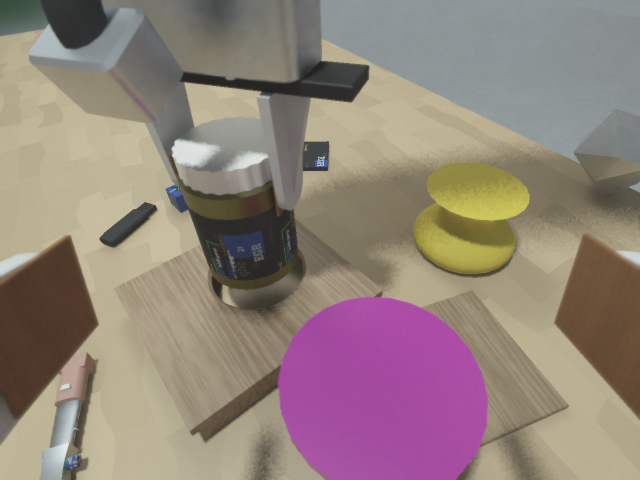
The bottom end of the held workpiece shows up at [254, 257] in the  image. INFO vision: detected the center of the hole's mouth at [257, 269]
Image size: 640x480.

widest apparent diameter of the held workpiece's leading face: 83 px
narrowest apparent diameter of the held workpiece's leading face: 58 px
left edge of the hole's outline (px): [210, 280]
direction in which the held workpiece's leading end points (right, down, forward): [0.04, 0.72, 0.69]
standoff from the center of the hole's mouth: 11.5 mm
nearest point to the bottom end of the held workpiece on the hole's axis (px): [254, 257]
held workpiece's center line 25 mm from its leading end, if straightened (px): [247, 227]
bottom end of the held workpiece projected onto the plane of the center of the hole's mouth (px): [257, 269]
